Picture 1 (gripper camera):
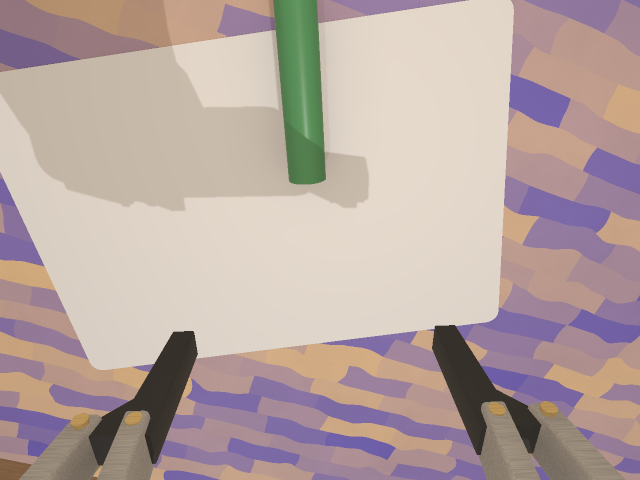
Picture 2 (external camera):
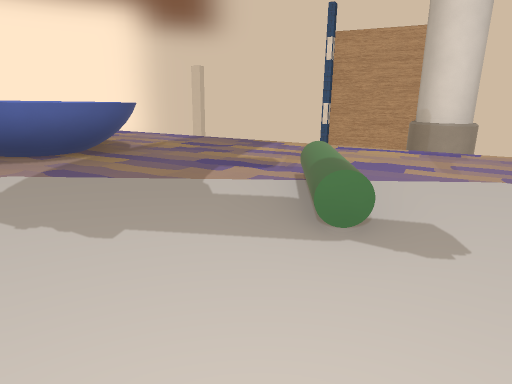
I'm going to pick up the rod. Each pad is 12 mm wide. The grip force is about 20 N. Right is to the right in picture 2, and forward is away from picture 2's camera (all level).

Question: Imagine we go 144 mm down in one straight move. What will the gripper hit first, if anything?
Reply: The table
